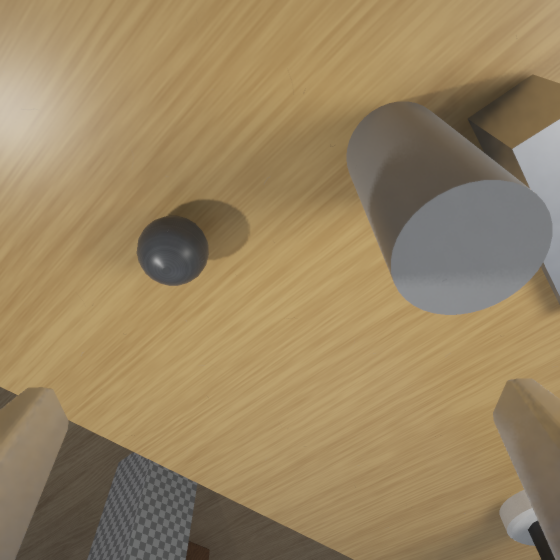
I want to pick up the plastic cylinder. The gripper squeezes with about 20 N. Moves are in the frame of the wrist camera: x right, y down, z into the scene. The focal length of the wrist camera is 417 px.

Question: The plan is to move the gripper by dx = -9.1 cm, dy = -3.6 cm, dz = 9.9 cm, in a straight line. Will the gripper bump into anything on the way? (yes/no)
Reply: no

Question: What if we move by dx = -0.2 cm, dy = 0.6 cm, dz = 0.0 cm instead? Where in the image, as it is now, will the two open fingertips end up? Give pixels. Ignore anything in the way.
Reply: (51, 432) and (490, 424)

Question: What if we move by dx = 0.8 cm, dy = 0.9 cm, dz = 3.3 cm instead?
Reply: (139, 402) and (469, 396)

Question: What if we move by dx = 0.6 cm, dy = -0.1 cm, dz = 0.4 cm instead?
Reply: (93, 394) and (513, 387)
